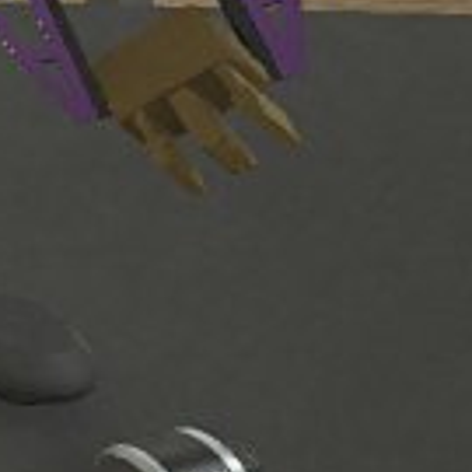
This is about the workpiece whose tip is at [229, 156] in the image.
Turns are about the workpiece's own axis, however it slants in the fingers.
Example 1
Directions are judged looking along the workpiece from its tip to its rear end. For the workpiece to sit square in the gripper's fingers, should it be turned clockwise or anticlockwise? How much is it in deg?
23.5° clockwise
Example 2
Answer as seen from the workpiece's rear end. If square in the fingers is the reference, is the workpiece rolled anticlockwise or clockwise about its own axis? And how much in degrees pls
23.5° clockwise
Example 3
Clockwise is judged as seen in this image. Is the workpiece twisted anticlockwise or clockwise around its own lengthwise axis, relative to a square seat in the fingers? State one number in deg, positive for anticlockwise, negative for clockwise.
+23.5
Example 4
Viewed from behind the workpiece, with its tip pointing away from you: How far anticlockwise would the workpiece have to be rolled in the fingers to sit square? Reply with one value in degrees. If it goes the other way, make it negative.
+23.5
